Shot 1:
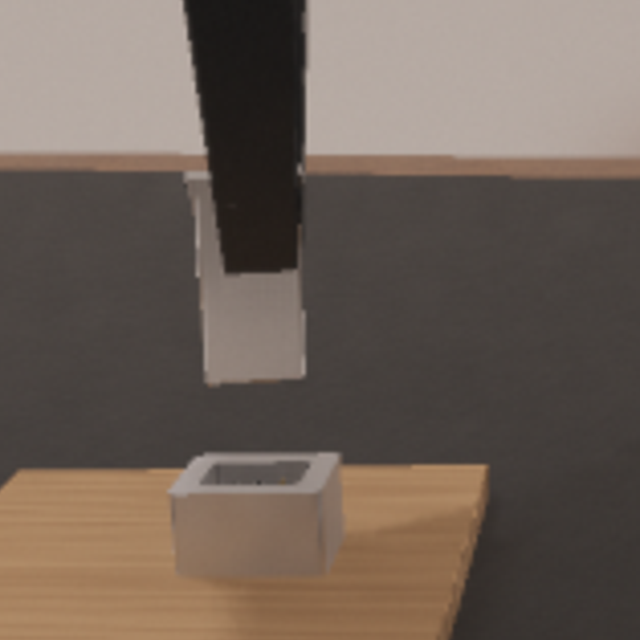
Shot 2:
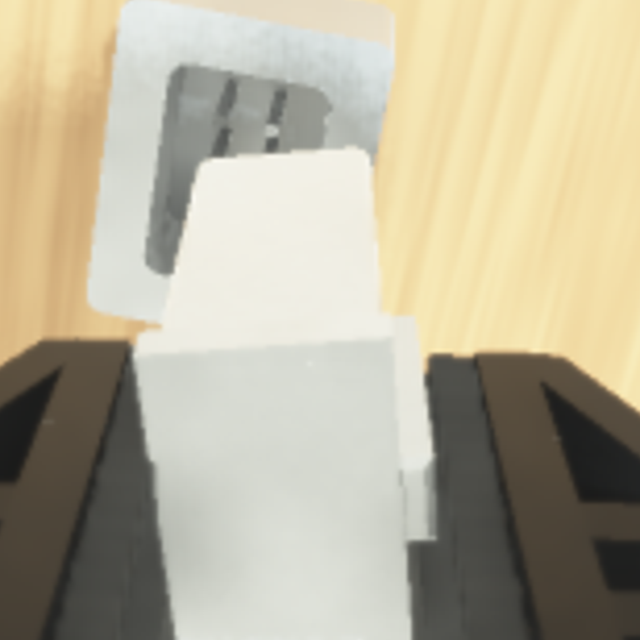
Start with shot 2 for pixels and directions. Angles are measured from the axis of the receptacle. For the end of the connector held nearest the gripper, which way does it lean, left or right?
right
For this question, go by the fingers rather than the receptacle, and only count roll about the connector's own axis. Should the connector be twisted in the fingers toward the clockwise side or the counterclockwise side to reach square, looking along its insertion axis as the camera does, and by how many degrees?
the clockwise side, 6 degrees
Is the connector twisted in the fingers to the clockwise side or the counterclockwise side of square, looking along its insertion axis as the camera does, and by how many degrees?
the counterclockwise side, 6 degrees
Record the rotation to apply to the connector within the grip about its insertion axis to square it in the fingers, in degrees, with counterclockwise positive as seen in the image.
-6°
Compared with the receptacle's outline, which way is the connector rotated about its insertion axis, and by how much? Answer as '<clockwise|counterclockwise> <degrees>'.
counterclockwise 15
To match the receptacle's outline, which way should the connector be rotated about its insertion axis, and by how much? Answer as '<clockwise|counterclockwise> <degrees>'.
clockwise 15
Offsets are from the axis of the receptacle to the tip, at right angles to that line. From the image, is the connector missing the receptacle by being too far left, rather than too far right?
No
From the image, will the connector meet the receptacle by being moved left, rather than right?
Yes
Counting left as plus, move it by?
4 mm
